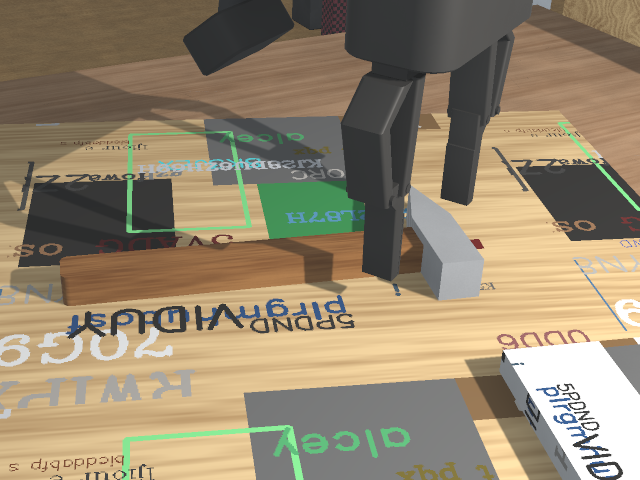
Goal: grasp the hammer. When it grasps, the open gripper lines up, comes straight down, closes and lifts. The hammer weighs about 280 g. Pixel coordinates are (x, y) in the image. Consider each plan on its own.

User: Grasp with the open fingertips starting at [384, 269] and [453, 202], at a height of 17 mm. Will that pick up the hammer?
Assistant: Yes.

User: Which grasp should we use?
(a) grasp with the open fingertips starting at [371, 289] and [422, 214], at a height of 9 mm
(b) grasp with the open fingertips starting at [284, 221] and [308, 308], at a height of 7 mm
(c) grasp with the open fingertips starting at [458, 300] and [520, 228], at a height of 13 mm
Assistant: (b)

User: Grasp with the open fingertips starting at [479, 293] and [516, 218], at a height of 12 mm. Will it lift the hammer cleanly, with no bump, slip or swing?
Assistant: No.

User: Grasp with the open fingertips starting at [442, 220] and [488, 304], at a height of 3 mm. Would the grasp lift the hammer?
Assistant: No.

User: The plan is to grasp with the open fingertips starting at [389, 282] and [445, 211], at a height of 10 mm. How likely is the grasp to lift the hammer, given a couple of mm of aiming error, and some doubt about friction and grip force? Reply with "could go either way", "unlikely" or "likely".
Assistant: could go either way

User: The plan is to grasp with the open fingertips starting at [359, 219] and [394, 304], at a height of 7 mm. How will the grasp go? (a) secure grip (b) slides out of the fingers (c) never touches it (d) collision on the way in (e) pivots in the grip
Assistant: a

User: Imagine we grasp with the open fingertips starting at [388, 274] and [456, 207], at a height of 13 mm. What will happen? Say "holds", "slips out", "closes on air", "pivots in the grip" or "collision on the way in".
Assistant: holds

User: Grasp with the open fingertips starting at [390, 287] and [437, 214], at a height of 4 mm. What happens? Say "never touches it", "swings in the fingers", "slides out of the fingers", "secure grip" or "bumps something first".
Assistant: secure grip

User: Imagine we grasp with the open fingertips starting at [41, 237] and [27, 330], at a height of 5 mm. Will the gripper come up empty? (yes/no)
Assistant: yes

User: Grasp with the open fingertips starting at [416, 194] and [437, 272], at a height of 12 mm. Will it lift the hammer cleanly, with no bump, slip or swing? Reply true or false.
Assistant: false
